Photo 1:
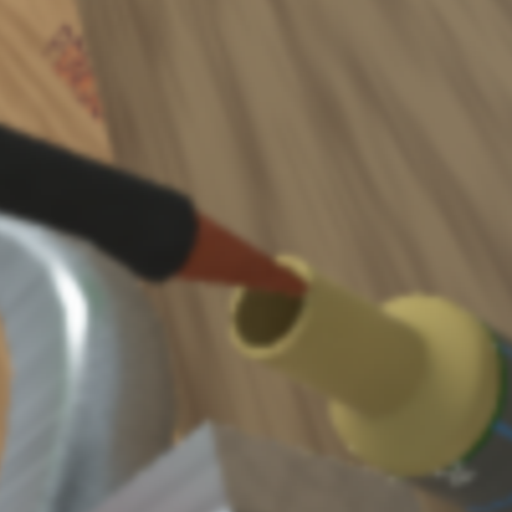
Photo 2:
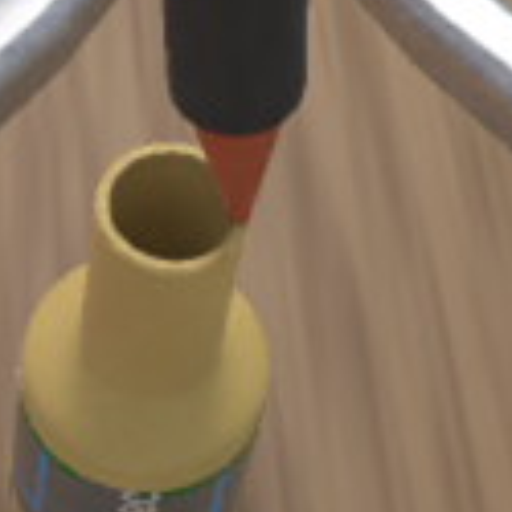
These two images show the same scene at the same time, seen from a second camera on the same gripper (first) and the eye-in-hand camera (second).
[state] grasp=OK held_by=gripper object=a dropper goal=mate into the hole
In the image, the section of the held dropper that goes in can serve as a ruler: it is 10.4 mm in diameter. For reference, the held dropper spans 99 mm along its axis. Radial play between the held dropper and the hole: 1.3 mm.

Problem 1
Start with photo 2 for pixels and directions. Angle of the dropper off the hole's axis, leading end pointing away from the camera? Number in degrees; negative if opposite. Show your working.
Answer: If it were straight, the dropper would be seen about 35° from end-on
It's seen about 31° from end-on
Its rear end leans 35 - 31 = 4° nearer to the camera, so its leading end points further from the camera
So: 4

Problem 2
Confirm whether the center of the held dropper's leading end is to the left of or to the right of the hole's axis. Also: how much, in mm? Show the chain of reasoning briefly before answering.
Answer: Leading end at [239, 216], hole at [172, 205]
Gap along the axis ≈ 0.3 mm
Pushed straight in, it lands at [239, 218]
Its miss has a component of 67.9 px to the right
Scale that way ≈ 9.98 px/mm
Offset = 67.9 / 9.98 = 6.8 mm
So: 6.8 mm right

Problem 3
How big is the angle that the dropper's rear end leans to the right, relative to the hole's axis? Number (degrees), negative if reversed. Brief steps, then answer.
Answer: Leading end at [239, 216]
30 mm back along its center line: [236, 39]
If it were straight, that would be at [279, 26]
The difference has a component of 40.2 px to the left
At about 11.15 px/mm, that's 40.2 / 11.15 = 3.6 mm
Its rear end leans asin(3.6 / 30) = 7° that way, so its leading end points to the right
So: -7
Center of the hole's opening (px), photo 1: [268, 305]
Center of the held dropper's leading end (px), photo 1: [305, 287]
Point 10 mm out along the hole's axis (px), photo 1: [218, 278]
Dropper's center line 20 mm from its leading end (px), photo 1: [190, 246]
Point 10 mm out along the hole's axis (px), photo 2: [182, 145]
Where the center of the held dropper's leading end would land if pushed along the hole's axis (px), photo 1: [306, 288]
